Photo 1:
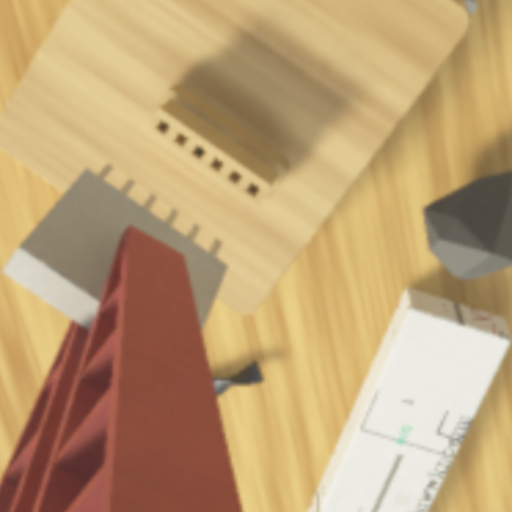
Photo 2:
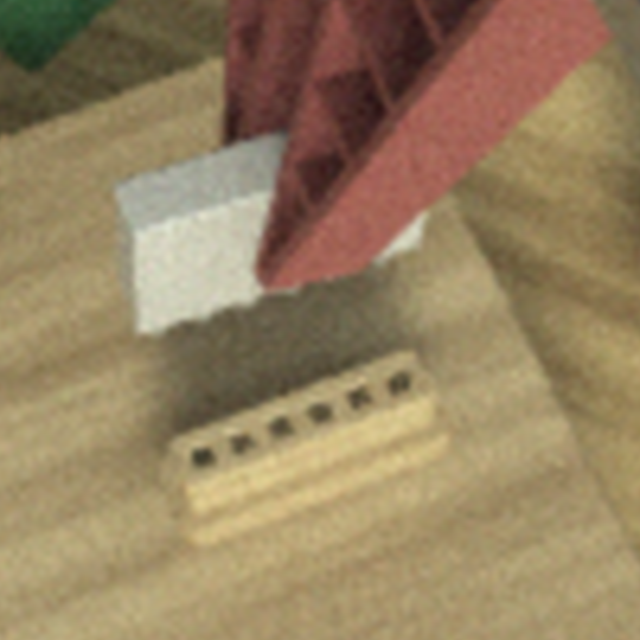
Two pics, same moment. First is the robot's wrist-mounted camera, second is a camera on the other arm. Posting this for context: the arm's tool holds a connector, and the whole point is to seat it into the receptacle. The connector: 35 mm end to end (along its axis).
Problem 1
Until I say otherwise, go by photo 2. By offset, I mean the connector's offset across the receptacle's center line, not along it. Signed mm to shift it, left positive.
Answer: -1.7 mm

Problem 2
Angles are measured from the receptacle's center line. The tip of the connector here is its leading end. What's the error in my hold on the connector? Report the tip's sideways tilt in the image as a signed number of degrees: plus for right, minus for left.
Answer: -5°

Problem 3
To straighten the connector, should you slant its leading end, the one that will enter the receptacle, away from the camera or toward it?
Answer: toward

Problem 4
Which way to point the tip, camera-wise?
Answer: Toward the camera.
